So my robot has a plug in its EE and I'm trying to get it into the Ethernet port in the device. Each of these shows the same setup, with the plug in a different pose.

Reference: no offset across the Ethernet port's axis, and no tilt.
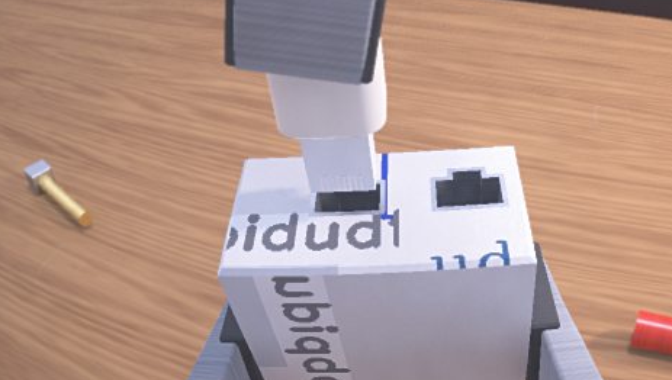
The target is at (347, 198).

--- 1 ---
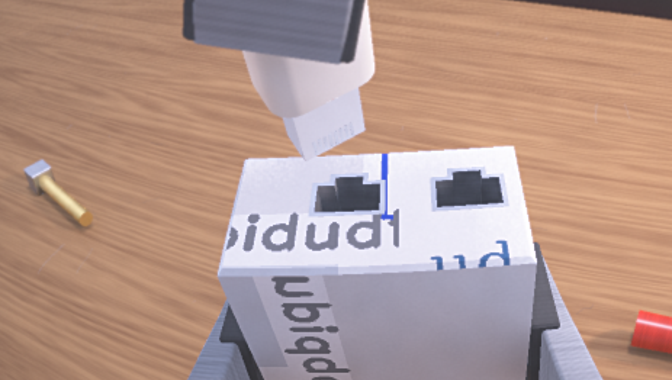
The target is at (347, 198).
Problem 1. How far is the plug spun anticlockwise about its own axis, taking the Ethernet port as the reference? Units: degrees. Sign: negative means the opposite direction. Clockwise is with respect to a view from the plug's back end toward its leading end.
32
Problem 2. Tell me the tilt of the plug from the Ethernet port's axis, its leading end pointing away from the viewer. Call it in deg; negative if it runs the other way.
13
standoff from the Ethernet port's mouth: 15.5 mm

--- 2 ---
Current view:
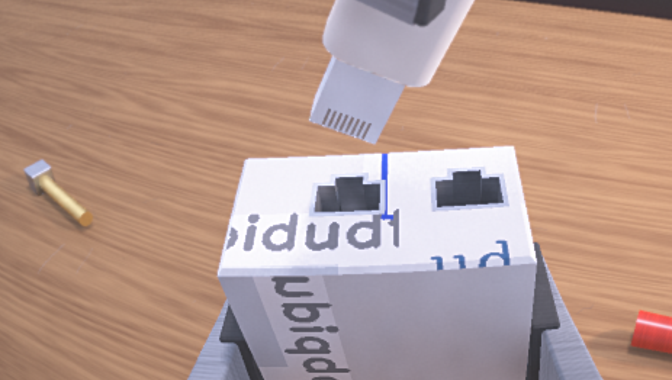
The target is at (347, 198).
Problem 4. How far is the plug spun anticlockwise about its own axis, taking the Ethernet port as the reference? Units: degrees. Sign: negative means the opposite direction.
-2
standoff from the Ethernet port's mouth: 17.7 mm

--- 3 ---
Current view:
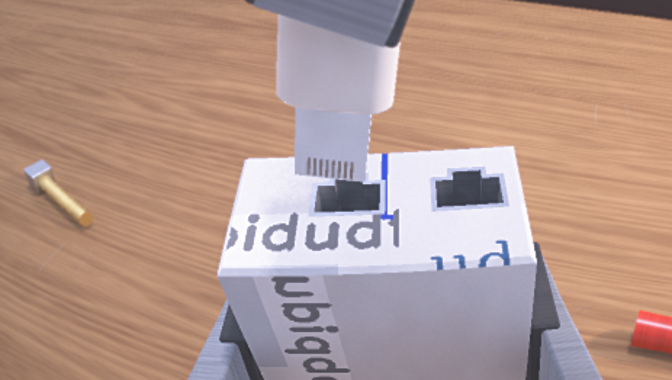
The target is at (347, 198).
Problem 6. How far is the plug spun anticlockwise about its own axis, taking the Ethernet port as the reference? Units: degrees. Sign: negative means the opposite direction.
-1
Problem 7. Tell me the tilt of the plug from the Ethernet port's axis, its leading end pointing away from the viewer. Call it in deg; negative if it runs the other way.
-4
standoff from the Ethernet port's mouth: 12.7 mm

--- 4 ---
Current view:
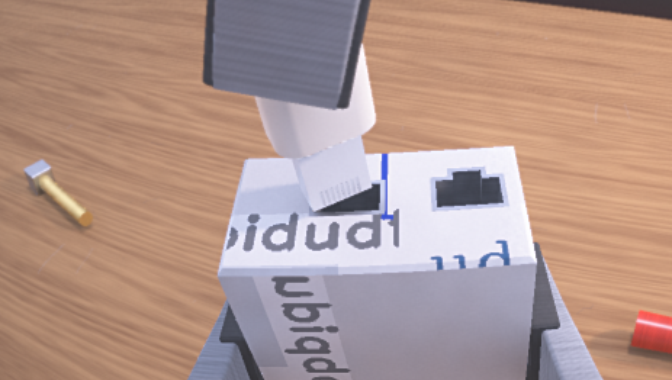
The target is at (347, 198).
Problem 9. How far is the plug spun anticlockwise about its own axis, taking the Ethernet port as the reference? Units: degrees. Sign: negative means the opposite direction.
26
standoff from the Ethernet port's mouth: 2.3 mm

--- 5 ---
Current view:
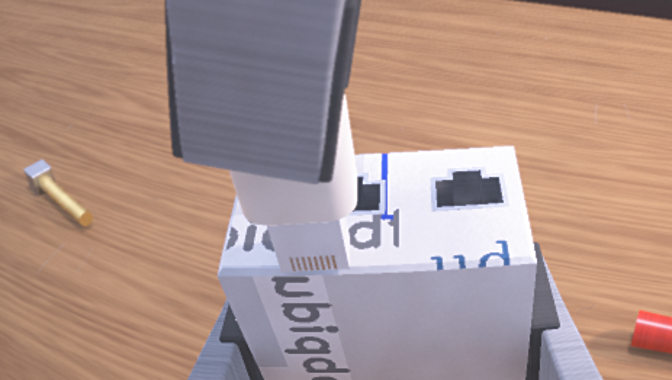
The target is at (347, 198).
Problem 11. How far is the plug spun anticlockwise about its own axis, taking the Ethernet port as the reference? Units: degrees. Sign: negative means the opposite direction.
2
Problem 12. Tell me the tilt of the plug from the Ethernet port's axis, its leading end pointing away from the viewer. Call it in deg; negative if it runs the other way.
0
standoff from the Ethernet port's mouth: 0.1 mm

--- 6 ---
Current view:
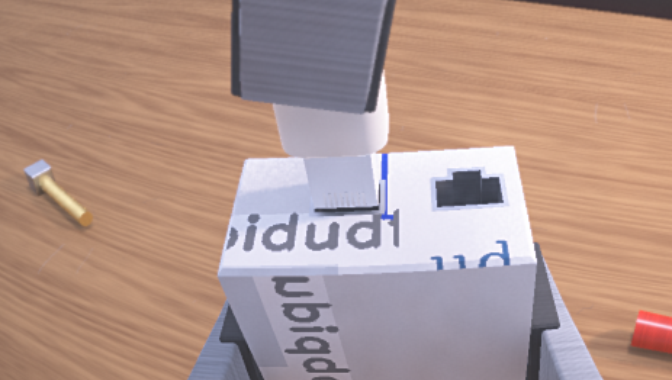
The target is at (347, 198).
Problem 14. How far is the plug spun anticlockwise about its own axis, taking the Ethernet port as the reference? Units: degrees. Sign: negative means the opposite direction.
0
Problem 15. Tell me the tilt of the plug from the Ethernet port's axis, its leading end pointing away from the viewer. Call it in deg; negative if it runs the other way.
0
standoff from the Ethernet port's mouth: 0.7 mm

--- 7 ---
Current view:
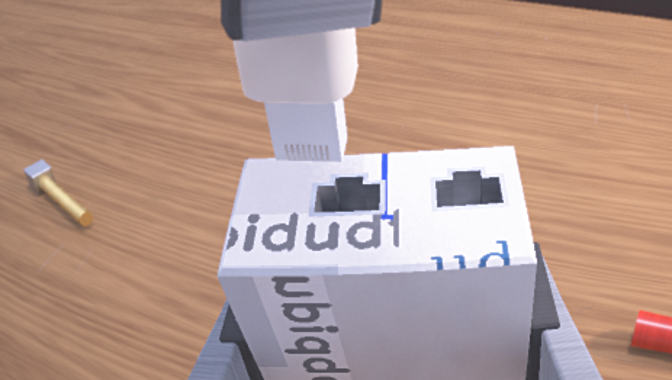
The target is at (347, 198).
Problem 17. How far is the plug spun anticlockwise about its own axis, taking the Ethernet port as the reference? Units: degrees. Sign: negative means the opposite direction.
-4
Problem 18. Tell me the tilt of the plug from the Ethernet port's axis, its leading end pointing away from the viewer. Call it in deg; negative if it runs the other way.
1
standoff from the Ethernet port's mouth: 12.1 mm
